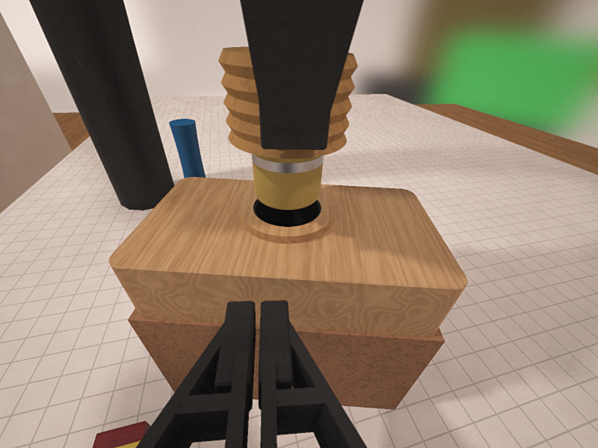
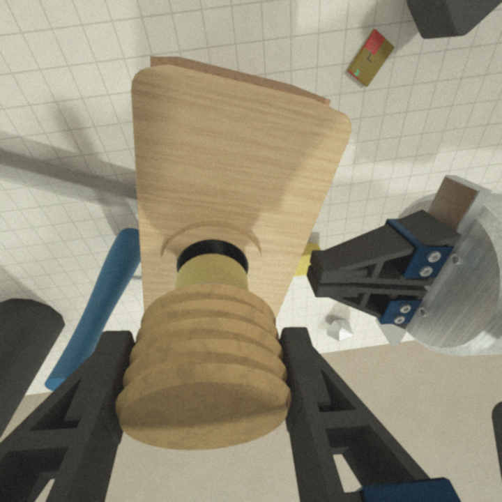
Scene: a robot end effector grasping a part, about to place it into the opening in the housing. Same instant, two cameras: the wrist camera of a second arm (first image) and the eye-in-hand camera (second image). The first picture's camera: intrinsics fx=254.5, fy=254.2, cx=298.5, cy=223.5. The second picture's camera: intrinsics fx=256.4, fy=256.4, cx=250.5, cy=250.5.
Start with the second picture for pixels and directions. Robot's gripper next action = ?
It's lined up and straight, so push it straight in.
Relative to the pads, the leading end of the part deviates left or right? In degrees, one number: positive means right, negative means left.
0.0
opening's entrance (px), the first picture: x=287, y=206
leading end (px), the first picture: x=287, y=192
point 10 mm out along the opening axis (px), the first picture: x=287, y=186
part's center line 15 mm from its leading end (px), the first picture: x=287, y=159
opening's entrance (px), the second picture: x=213, y=268
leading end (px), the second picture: x=212, y=279
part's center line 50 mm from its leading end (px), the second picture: x=206, y=419
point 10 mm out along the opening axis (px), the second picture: x=212, y=285
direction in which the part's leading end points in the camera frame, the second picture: [-0.09, -0.60, 0.79]
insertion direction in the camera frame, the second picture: [-0.09, -0.60, 0.79]
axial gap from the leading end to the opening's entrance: 7 mm
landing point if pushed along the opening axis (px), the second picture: x=213, y=268
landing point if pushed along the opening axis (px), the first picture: x=287, y=206
